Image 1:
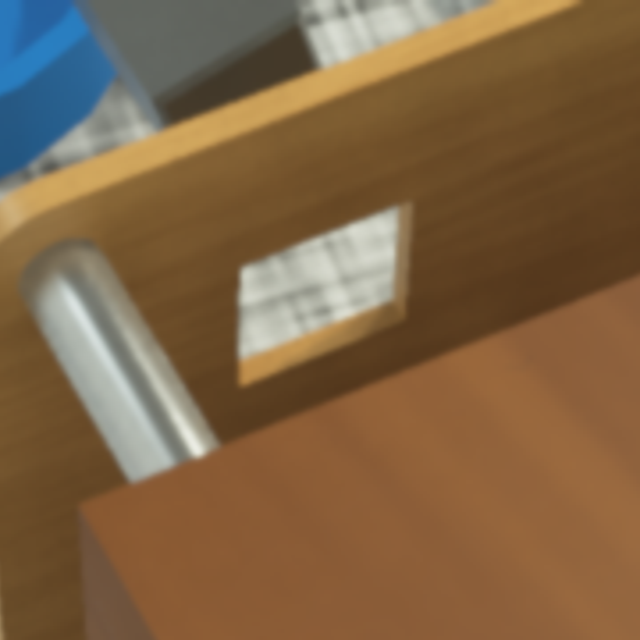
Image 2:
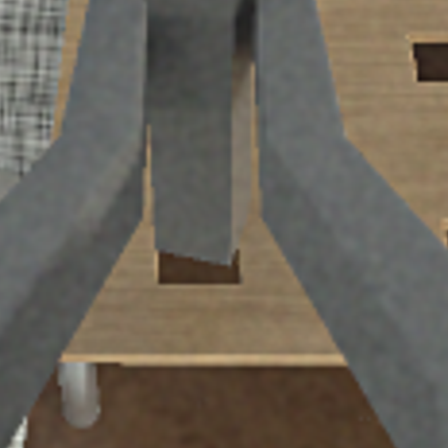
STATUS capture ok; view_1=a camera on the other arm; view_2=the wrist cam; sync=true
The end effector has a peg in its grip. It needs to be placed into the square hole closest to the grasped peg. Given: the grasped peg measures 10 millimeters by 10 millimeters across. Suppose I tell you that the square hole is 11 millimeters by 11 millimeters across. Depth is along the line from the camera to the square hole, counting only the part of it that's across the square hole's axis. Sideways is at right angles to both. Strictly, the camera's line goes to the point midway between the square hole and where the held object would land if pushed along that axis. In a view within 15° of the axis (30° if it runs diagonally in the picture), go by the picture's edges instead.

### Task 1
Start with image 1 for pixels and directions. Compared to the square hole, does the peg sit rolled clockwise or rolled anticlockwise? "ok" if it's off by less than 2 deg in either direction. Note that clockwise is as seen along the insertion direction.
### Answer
clockwise

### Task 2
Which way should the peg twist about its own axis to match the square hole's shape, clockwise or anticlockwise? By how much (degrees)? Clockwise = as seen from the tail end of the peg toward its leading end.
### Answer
anticlockwise, 16 deg

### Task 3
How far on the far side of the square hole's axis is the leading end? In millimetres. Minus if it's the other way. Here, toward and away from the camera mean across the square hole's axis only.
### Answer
-4.0

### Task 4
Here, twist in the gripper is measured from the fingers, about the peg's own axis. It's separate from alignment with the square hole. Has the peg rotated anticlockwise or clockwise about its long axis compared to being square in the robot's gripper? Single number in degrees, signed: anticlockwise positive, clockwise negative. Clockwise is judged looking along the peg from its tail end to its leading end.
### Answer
-16

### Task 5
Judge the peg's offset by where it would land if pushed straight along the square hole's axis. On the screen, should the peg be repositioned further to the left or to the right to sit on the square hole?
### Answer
It should be repositioned further to the left.

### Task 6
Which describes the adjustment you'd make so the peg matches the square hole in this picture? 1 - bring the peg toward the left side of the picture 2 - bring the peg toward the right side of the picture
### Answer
1

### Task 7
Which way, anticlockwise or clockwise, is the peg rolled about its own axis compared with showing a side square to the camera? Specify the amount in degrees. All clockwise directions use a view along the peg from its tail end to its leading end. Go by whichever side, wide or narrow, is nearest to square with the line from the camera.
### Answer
anticlockwise, 6 deg
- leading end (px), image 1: (249, 107)
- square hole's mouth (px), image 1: (309, 270)
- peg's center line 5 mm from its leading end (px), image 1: (210, 49)
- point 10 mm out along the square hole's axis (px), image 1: (232, 150)
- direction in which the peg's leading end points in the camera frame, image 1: [0.46, 0.79, -0.42]
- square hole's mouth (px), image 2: (198, 249)
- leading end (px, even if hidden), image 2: (203, 231)
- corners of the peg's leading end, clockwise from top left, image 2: (179, 199), (245, 212), (227, 265), (159, 250)
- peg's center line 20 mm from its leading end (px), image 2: (201, 118)
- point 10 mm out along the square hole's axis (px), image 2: (198, 199)
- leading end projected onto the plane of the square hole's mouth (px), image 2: (203, 276)
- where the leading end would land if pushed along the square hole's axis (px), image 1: (320, 216)
